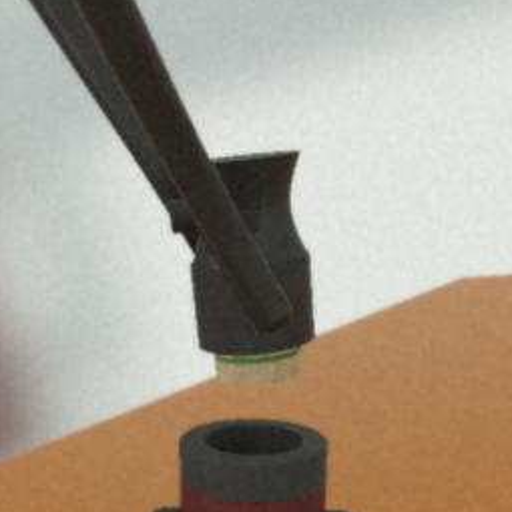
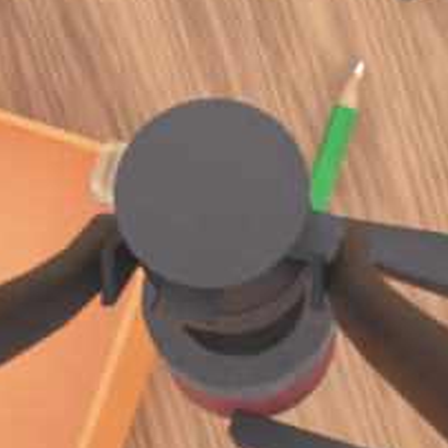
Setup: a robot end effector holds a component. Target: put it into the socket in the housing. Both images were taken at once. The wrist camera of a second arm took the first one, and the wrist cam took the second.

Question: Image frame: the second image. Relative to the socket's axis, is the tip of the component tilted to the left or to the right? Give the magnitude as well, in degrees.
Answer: right, 1°

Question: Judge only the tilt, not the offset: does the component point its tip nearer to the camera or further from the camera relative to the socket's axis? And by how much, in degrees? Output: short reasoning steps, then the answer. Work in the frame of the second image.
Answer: If it were straight, the component would be seen about 17° from end-on
It's seen about 11° from end-on
Its back end leans 17 - 11 = 6° nearer to the camera, so its tip points further from the camera
Answer: further, 6°

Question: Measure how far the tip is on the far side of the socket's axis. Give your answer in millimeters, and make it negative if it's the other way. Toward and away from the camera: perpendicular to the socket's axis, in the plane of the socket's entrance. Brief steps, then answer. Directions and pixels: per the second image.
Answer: The second image: tip at (234, 259), socket at (239, 291)
The first image: tip at (259, 373), socket at (253, 439)
Let g be the gap along the axis, d the offset away from the second image's camera, and s the offset to the right in the second image
s ≈ 0.2 mm
In the second image it looks 4.2 mm out along the axis: 0.27 g + 0.96 d = 4.2
In the first image it looks 11.8 mm out along the axis: 0.95 g + 0.15 d - 0.26 s = 11.8
Solving: g = 12.3 mm, d = 0.9 mm
Answer: 0.9
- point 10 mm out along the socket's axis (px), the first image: (254, 386)
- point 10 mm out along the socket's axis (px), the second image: (235, 271)
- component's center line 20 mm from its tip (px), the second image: (223, 227)
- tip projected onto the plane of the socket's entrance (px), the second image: (240, 285)
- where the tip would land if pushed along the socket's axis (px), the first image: (258, 438)
